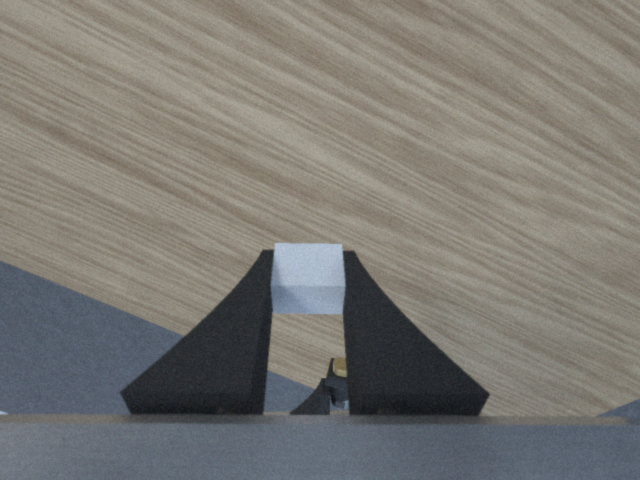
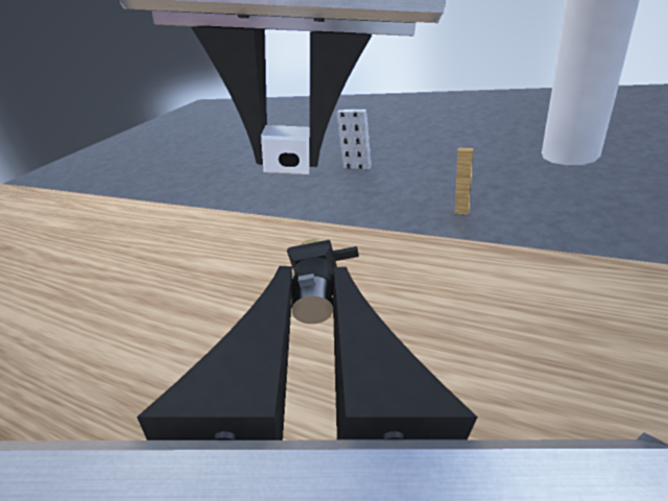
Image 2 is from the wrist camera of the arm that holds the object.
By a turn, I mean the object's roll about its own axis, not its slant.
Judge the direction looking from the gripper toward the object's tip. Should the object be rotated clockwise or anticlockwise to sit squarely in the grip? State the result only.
clockwise
